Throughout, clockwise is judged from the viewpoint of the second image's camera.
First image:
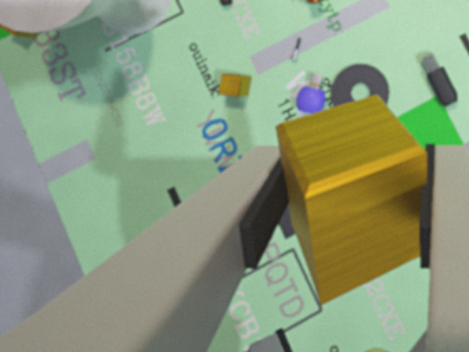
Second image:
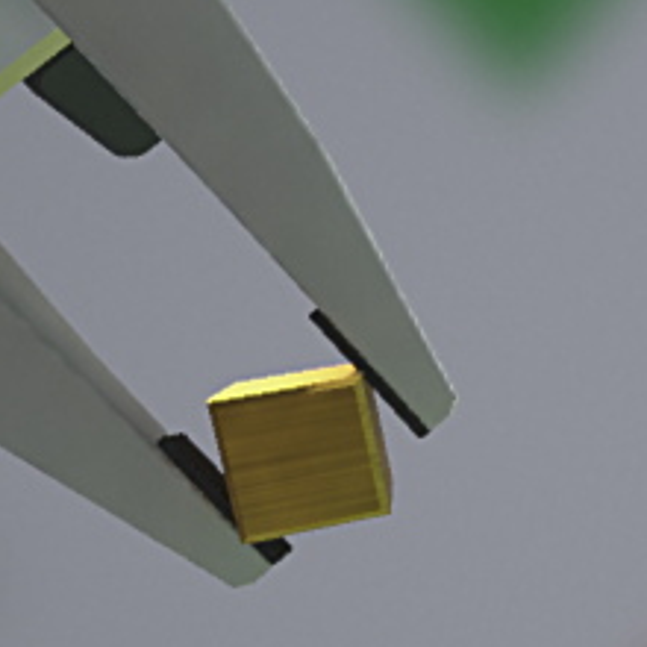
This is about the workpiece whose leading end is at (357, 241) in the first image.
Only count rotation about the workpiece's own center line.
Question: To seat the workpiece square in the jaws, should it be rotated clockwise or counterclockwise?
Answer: counterclockwise
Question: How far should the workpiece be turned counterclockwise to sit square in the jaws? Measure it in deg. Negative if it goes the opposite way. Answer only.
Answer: 30.6
